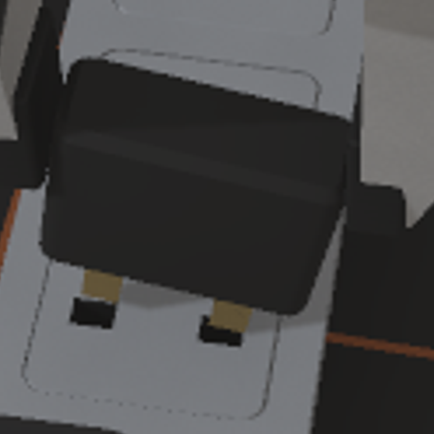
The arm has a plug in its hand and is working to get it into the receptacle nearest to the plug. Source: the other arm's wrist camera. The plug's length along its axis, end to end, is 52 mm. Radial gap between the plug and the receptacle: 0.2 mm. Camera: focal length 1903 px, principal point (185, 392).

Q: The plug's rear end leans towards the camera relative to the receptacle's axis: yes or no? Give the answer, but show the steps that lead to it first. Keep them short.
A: Tip at (165, 305)
50 mm back along its center line: (208, 131)
If it were straight, that would be at (159, 121)
The difference has a component of 10.1 px towards the camera
At about 5.47 px/mm, that's 10.1 / 5.47 = 1.8 mm
Its rear end leans asin(1.8 / 50) = 2° that way, so its tip points away from the camera
So: yes

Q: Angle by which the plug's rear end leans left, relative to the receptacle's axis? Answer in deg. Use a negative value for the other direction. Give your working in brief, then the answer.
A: Tip at (165, 305)
50 mm back along its center line: (208, 131)
If it were straight, that would be at (159, 121)
The difference has a component of 48.6 px right
At about 6.86 px/mm, that's 48.6 / 6.86 = 7.1 mm
Its rear end leans asin(7.1 / 50) = 8° that way, so its tip points left
So: -8

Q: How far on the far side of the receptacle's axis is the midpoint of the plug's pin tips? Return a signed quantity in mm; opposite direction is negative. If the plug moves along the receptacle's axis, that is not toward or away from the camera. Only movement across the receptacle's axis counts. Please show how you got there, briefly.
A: Tip at (165, 305), receptacle at (157, 322)
Gap along the axis ≈ 2.2 mm
Pushed straight in, it lands at (165, 312)
Its miss has a component of 9.7 px away from the camera
Scale that way ≈ 5.0 px/mm
Offset = 9.7 / 5.0 = 1.9 mm
So: 1.9

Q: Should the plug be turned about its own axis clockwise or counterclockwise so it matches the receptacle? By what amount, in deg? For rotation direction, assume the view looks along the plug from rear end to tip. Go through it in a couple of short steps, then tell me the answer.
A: Across its tip, its midline runs from (83, 286) to (246, 324)
Matched to the receptacle, that would run from (82, 287) to (247, 323)
So it's rolled about 1° clockwise
So: counterclockwise, 1 degree
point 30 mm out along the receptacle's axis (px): (153, 219)
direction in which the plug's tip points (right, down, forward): [-0.13, 0.47, 0.87]
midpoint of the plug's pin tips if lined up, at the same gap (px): (157, 315)
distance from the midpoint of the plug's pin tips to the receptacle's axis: 2.4 mm
